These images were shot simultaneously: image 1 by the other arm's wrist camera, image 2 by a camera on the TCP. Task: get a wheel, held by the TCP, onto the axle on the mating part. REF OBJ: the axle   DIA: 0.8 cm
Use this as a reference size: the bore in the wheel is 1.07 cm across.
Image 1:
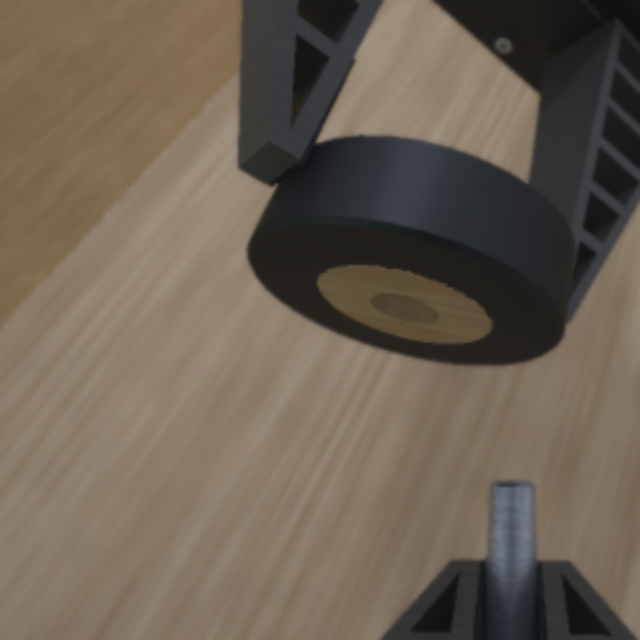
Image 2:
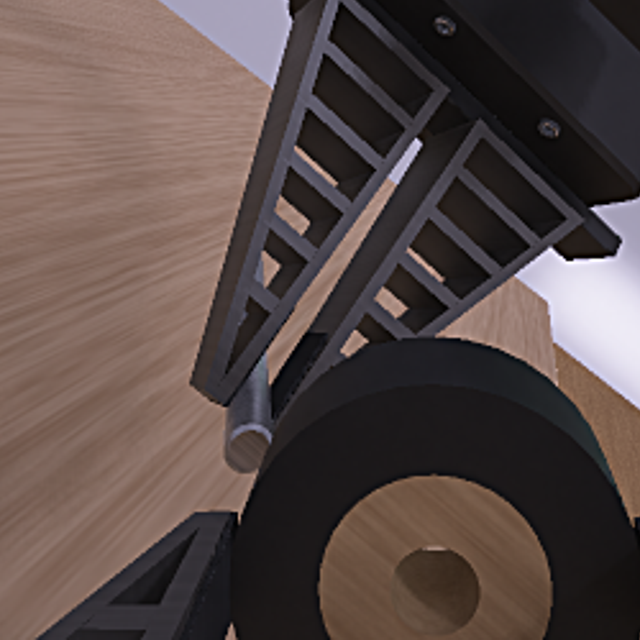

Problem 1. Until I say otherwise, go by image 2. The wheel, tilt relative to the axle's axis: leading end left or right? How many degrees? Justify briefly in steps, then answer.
Leading end at (434, 512)
10 mm back along its center line: (434, 567)
If it were straight, that would be at (455, 563)
The difference has a component of 21.1 px left
At about 8.2 px/mm, that's 21.1 / 8.2 = 2.6 mm
Its tail end leans asin(2.6 / 10) = 15° that way, so its leading end points right
Answer: right, 15°
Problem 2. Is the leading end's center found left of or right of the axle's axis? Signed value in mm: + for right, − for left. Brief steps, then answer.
Leading end at (434, 512), axle at (248, 451)
Gap along the axis ≈ 24.2 mm
Pushed straight on, it lands at (397, 421)
Its miss has a component of 152.5 px right
Scale that way ≈ 6.22 px/mm
Offset = 152.5 / 6.22 = 24.5 mm
Answer: +24.5
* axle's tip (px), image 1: (512, 480)
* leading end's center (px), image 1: (404, 309)
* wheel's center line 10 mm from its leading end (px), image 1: (422, 252)
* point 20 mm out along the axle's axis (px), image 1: (514, 355)
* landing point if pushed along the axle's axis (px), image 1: (389, 487)
